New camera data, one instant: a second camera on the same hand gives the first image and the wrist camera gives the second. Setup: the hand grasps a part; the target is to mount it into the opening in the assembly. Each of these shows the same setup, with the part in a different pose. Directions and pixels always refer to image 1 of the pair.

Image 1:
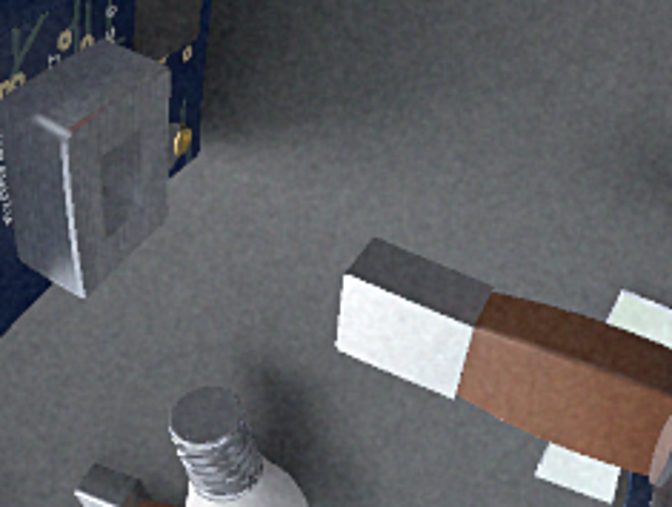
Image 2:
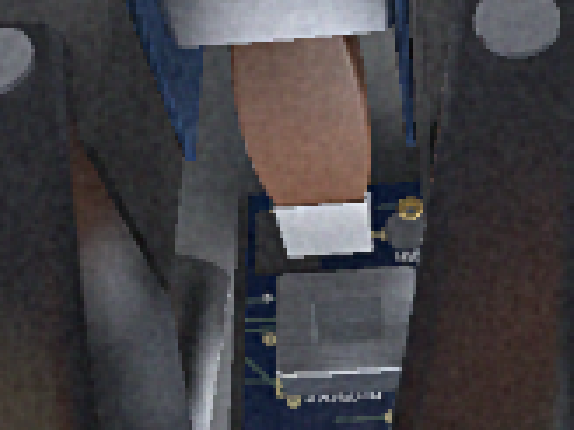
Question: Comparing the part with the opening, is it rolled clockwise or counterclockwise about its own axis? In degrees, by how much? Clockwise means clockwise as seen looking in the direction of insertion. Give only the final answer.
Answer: 0°

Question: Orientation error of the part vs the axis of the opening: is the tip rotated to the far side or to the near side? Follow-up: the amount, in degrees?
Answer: 0°

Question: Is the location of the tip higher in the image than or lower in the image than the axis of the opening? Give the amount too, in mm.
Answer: 0.0 mm

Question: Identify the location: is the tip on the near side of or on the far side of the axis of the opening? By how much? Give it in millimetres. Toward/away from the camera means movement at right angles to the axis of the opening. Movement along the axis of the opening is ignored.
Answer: 0.0 mm

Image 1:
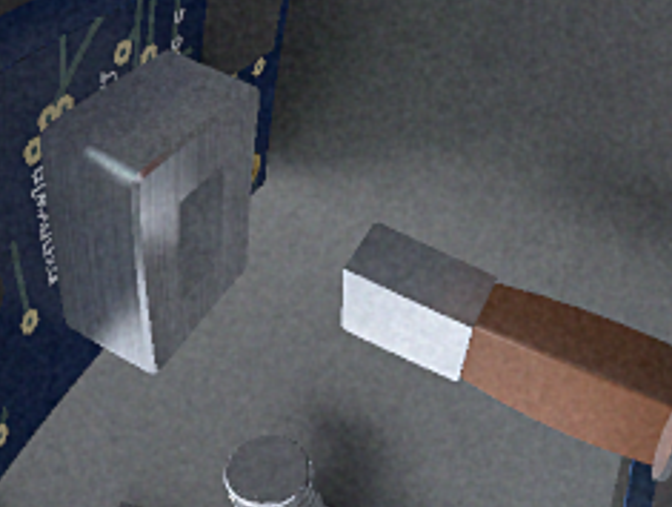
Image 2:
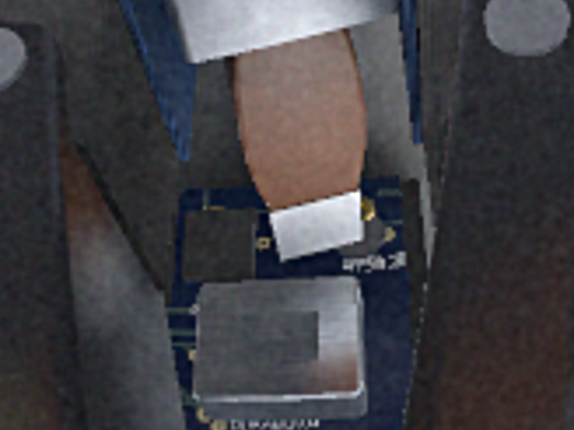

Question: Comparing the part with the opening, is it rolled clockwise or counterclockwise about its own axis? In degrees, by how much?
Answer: Counterclockwise, 13°

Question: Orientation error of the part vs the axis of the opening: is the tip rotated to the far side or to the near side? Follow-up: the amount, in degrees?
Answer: Near side, 1°

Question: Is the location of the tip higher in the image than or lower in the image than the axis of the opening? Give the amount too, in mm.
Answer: Higher, 2.1 mm

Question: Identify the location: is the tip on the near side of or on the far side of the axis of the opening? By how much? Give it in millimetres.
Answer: Far side, 10.1 mm

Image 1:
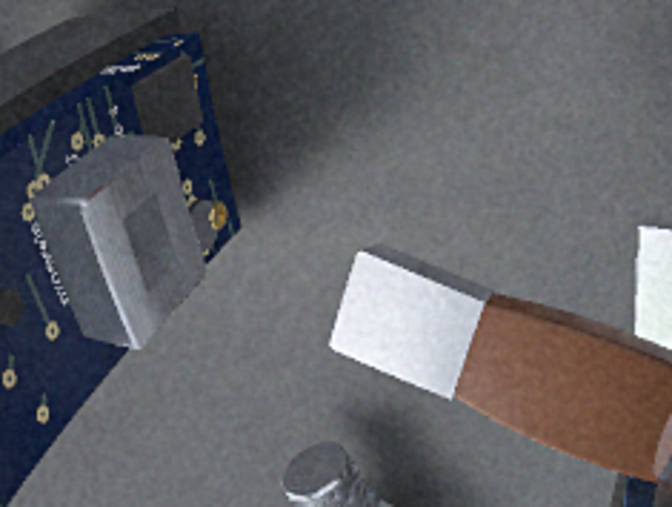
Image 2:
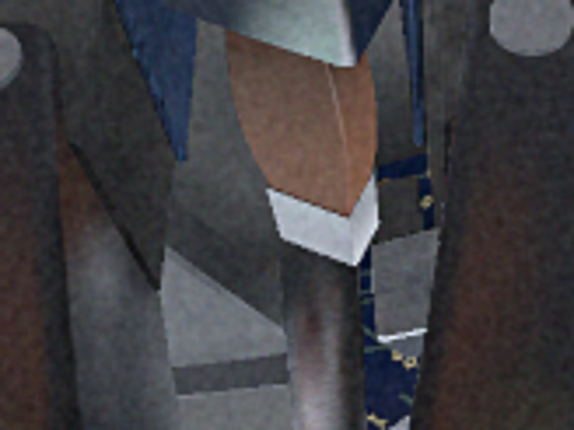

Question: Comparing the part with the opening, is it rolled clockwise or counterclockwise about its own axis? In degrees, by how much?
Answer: Clockwise, 28°

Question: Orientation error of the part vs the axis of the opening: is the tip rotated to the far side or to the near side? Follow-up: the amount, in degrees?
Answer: Near side, 13°

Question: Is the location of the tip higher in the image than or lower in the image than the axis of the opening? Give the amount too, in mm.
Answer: Lower, 2.3 mm

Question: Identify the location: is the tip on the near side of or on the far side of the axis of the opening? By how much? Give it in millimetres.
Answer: Near side, 5.6 mm

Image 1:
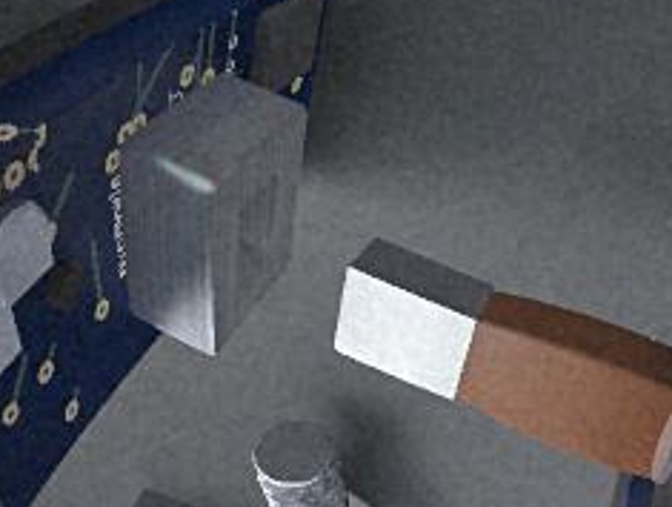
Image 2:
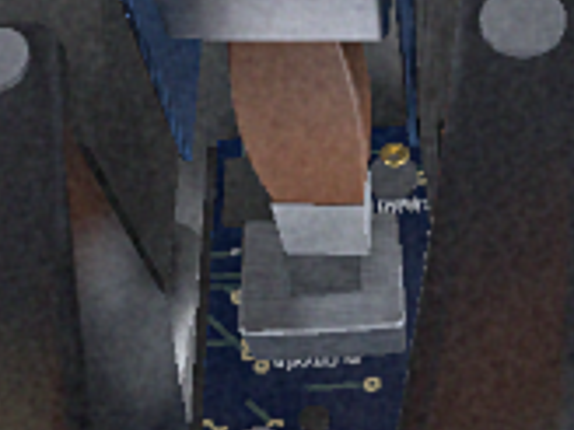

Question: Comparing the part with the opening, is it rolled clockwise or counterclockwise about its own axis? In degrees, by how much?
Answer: Clockwise, 7°

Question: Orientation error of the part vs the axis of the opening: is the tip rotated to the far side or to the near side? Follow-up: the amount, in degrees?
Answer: 0°

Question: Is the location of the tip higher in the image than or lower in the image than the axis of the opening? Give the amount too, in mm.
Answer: Lower, 1.3 mm

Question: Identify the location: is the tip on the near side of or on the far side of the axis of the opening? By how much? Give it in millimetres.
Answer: Far side, 1.5 mm

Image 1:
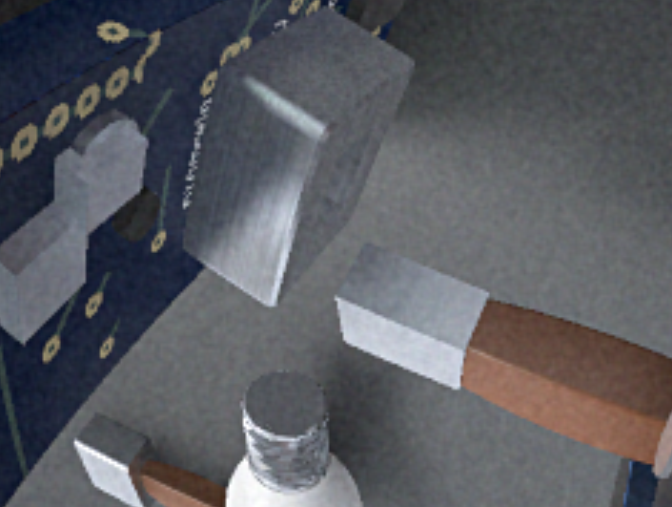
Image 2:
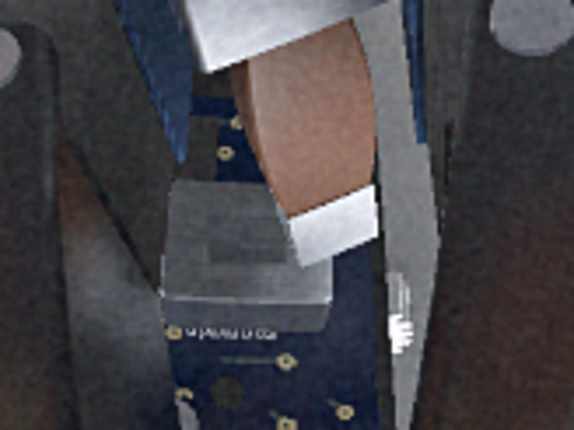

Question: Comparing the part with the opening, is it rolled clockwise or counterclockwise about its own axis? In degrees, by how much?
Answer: Counterclockwise, 22°

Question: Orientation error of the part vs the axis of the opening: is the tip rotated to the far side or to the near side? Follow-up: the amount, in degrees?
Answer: Far side, 6°

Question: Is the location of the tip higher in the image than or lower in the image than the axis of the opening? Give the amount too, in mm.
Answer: Lower, 7.3 mm

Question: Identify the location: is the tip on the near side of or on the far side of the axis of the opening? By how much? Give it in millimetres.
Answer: Far side, 5.2 mm

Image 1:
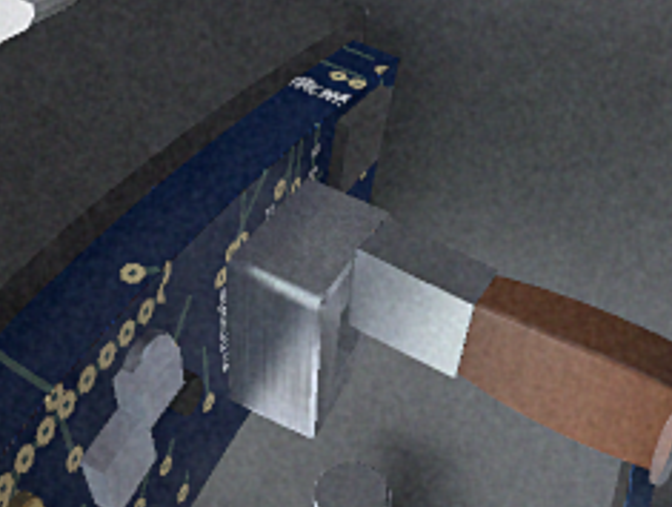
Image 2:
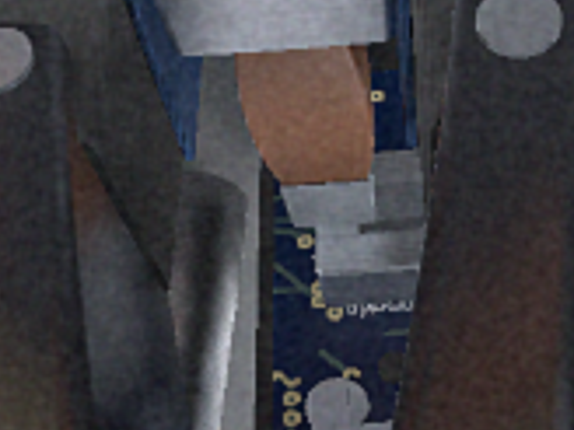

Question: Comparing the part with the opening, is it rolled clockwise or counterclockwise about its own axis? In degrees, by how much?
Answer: Clockwise, 1°

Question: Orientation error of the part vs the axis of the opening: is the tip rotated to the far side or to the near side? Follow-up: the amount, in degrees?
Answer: Far side, 4°

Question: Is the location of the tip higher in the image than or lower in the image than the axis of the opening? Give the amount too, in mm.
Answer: Higher, 5.6 mm

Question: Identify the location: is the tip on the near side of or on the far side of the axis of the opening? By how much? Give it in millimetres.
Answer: Near side, 4.4 mm
